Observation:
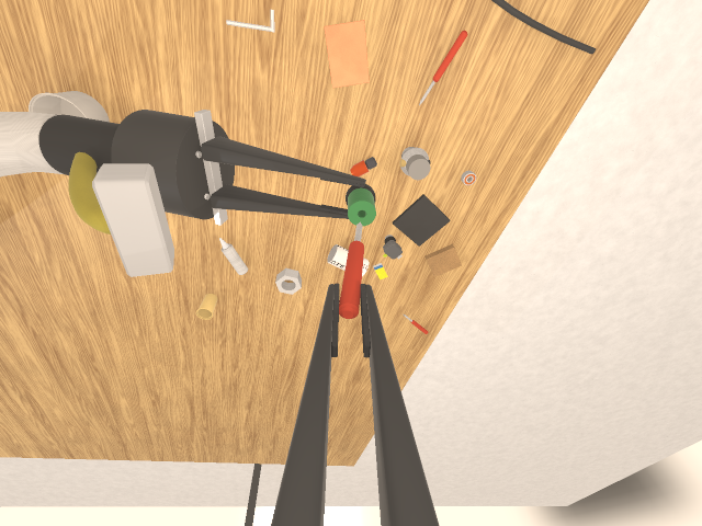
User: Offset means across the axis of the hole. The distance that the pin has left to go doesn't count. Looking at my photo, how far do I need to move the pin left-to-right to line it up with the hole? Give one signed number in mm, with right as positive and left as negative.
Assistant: +1.7 mm

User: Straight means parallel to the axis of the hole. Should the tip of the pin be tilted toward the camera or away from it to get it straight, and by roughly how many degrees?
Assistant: Toward the camera, 6°

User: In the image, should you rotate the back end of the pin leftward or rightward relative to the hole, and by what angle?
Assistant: Rightward, 5°

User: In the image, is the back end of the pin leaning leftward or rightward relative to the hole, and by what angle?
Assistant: Leftward, 5°

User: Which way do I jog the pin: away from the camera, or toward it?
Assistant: away
